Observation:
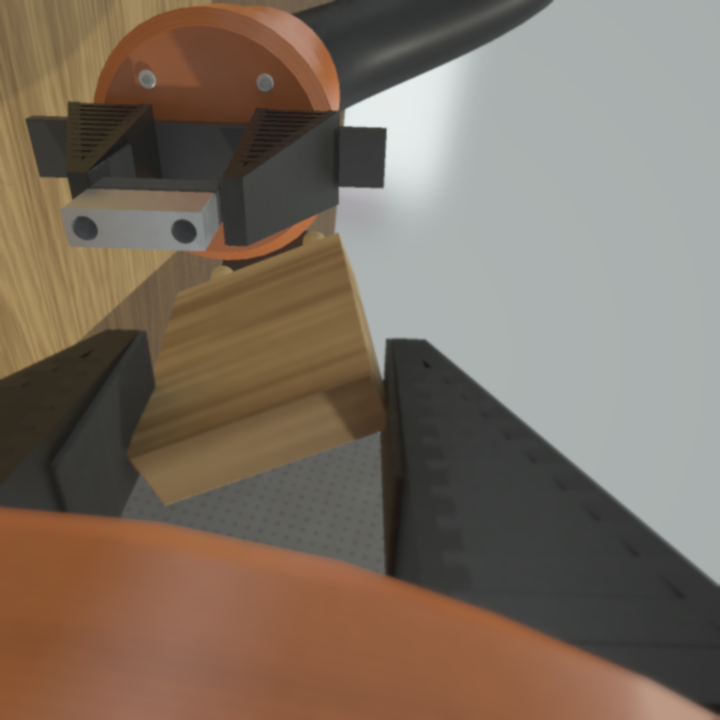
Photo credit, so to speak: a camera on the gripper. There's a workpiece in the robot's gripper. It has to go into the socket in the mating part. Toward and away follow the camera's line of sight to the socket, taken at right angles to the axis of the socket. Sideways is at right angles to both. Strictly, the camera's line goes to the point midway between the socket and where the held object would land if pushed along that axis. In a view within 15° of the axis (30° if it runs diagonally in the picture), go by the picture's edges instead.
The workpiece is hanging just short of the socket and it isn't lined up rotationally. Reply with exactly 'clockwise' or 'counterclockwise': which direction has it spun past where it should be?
counterclockwise
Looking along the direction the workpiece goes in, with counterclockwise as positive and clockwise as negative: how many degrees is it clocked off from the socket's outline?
21°
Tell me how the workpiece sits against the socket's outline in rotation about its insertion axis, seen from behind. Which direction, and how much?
Counterclockwise, 21 degrees
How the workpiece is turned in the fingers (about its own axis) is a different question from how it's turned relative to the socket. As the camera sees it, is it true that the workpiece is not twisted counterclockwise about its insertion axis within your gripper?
No
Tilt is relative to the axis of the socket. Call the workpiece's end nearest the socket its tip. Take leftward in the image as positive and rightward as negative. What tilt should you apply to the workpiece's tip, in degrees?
-6°
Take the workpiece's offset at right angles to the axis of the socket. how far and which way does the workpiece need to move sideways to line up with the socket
24.9 mm left
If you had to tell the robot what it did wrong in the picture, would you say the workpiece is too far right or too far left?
I'd say it's too far right.
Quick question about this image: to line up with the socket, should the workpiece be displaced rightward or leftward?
It should be displaced leftward.
